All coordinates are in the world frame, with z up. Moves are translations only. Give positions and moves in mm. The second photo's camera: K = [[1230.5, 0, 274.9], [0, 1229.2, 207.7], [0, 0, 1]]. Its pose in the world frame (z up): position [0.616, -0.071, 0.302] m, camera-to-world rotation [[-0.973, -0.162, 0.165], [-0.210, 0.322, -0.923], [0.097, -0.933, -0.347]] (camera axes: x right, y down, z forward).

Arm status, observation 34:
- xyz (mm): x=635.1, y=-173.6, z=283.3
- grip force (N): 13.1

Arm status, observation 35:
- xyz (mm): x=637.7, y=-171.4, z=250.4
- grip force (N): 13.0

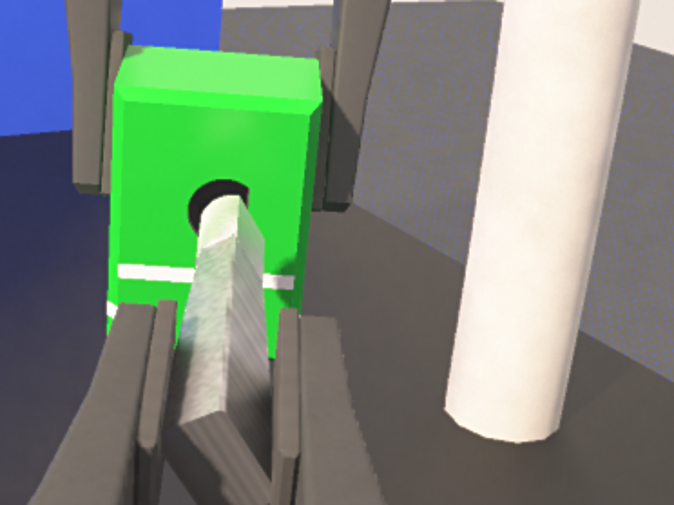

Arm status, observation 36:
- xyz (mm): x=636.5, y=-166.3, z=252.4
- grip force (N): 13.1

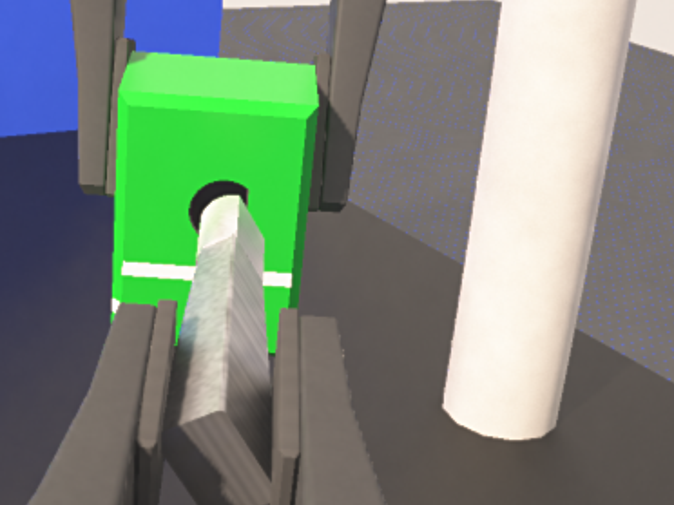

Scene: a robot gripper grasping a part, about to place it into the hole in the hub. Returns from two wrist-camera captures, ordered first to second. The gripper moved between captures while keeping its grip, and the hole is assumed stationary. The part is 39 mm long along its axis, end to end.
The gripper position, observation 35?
x=637.7, y=-171.4, z=250.4
